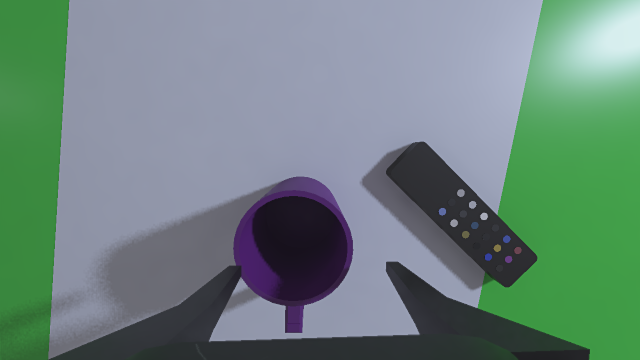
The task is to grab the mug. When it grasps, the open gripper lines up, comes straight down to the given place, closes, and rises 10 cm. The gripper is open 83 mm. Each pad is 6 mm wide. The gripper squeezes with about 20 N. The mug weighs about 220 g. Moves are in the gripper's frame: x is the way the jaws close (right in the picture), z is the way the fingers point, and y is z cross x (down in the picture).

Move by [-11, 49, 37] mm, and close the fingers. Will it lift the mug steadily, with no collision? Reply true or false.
true

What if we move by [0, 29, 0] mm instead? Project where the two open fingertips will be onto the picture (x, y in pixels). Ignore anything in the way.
[243, 318] and [385, 313]

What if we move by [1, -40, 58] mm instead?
[259, 187] and [366, 185]
